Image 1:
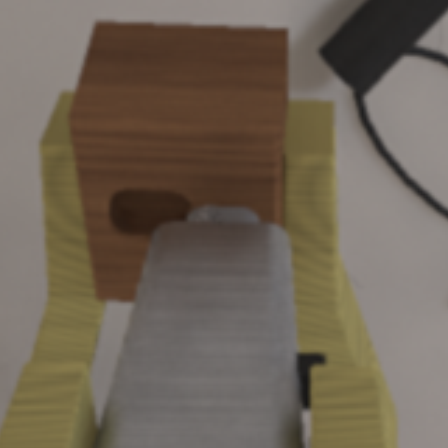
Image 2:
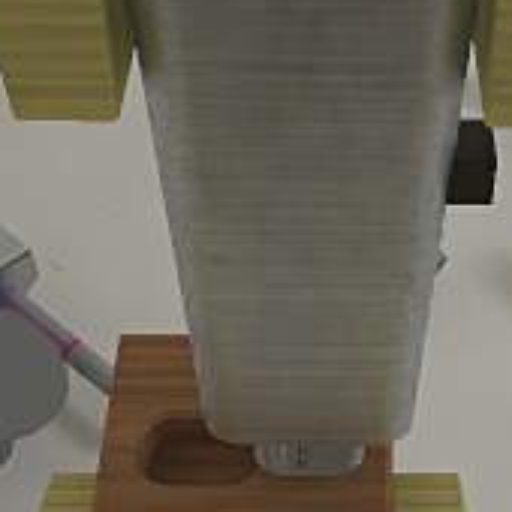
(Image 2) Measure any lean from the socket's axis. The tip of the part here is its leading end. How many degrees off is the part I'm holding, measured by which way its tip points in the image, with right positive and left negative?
-2°
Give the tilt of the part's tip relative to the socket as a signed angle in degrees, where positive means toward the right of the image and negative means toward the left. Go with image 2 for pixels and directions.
-2°
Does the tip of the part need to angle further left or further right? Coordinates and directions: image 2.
Further right
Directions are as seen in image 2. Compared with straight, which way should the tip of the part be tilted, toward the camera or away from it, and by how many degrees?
Away from the camera, 5°
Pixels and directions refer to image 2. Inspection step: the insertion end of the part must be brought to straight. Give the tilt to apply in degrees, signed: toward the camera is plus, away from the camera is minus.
-5°
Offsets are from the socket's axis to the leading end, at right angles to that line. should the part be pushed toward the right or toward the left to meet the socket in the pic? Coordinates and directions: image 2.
toward the left
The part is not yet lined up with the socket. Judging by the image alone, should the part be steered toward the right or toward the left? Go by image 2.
Toward the left
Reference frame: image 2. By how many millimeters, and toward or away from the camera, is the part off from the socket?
2.4 mm toward the camera.
